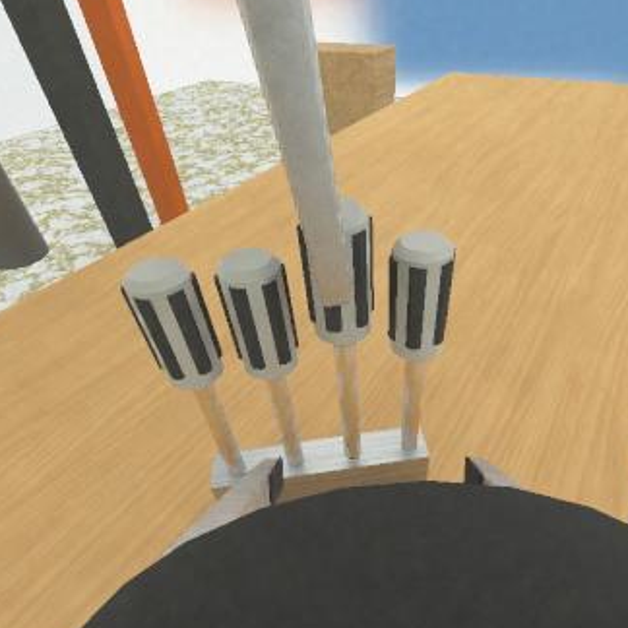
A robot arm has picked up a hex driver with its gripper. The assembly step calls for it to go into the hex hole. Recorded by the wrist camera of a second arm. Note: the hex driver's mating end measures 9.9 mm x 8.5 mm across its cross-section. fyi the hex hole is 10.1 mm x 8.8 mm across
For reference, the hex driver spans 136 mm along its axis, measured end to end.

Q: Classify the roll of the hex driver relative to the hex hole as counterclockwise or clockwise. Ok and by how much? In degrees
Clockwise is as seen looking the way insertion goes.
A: Can't tell exactly from this view: probably between 4 degrees clockwise and 31 degrees counterclockwise. I'd look again from closer, or from another side.

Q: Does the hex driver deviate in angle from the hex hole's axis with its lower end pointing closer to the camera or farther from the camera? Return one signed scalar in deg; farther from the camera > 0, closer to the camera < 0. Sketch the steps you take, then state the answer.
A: Lower end at (352, 453)
50 mm back along its center line: (347, 389)
If it were straight, that would be at (347, 389)
The difference has a component of 0.1 px closer to the camera
At about 1.38 px/mm, that's 0.1 / 1.38 = 0.1 mm
Its tail end leans asin(0.1 / 50) = 0° that way
Answer: 0

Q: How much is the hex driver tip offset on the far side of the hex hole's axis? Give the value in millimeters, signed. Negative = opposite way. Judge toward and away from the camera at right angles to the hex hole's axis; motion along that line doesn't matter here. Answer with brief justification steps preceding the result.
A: Lower end at (352, 453), hex hole at (352, 453)
Gap along the axis ≈ 5.1 mm
Pushed straight in, it lands at (353, 458)
Its miss has a component of 5.2 px closer to the camera
Scale that way ≈ 1.32 px/mm
Offset = 5.2 / 1.32 = 3.9 mm
Answer: -3.9
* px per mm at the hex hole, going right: 1.7
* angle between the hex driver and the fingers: 6 degrees
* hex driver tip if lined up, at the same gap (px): (352, 447)
